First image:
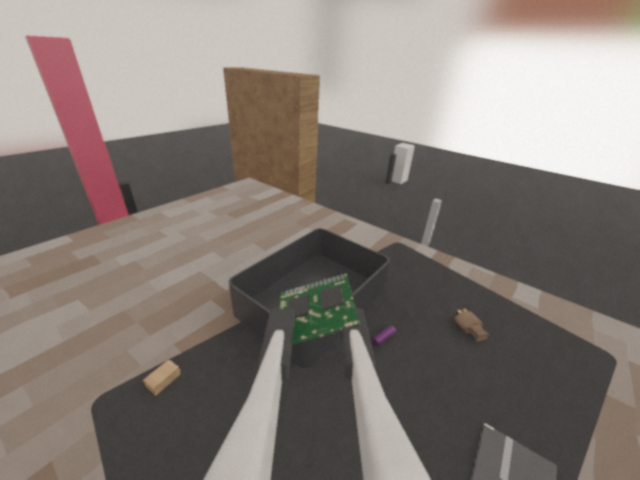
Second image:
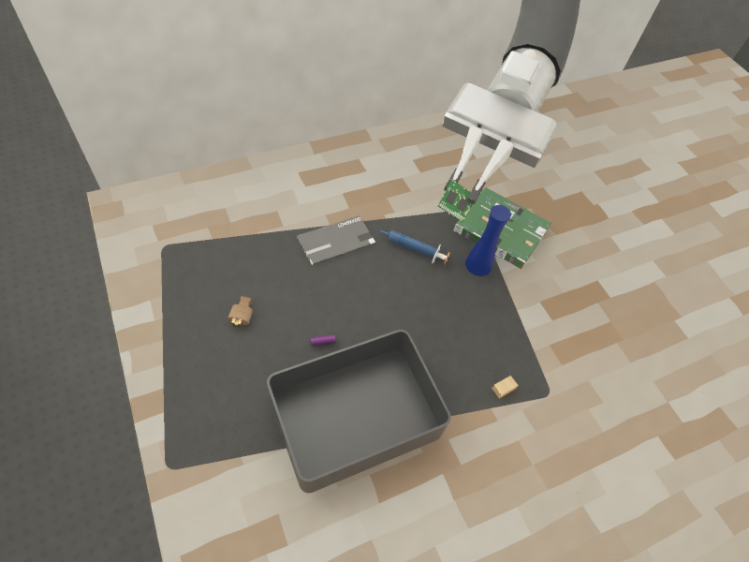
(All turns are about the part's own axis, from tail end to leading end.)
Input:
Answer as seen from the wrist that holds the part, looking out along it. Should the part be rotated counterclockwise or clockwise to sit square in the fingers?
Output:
clockwise
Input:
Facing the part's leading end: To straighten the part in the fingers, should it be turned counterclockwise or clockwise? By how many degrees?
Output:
17 degrees counterclockwise
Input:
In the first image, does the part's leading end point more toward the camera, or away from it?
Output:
away
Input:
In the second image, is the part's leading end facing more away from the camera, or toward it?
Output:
toward
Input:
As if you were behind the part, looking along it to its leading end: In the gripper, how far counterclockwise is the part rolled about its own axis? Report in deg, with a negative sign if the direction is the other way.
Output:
17
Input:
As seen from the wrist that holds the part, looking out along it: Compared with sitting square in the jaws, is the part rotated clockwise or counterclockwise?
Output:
counterclockwise
